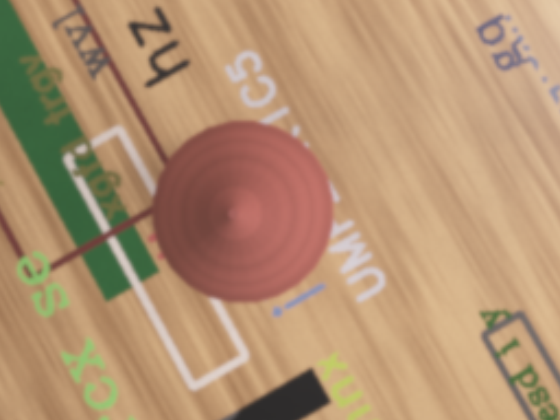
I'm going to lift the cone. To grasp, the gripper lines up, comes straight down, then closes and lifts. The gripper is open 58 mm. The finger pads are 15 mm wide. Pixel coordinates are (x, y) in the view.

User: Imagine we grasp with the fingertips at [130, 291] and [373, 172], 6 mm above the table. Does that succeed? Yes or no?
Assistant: No
